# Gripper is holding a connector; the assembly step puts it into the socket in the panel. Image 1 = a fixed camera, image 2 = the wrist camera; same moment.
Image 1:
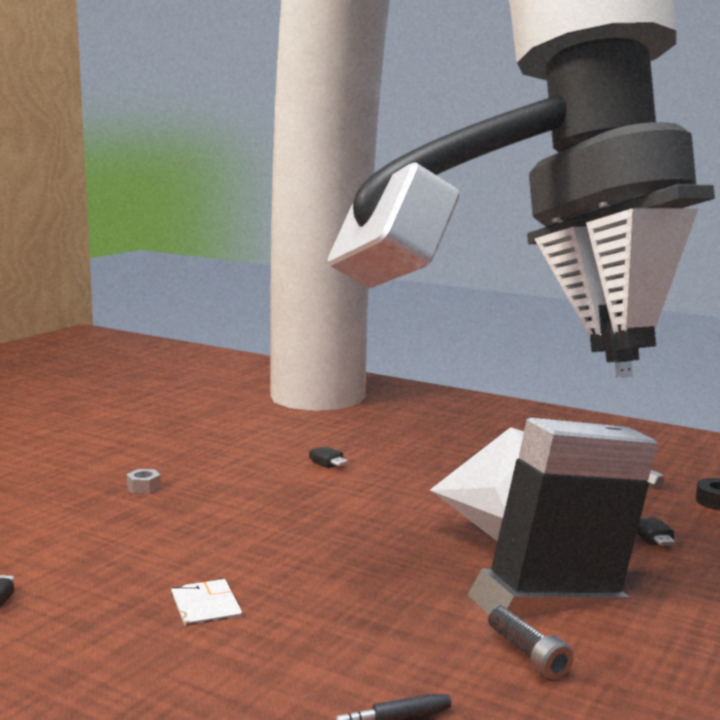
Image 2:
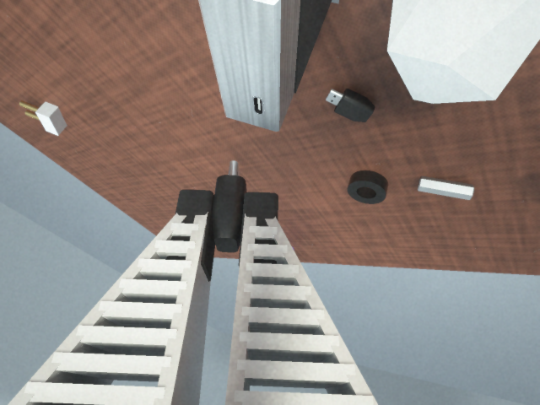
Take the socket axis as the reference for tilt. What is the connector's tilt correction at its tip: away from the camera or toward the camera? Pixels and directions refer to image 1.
The tip needs 7° away from the camera.

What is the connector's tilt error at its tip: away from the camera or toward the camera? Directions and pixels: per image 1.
The tip is off by 7° toward the camera.

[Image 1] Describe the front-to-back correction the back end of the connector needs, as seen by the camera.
Leaning toward the camera

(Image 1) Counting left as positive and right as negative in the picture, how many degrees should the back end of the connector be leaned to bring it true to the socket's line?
-18°

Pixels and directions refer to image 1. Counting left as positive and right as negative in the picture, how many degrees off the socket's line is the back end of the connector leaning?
18°

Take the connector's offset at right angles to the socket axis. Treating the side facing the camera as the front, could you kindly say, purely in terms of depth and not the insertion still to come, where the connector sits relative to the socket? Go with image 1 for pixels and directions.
Behind it
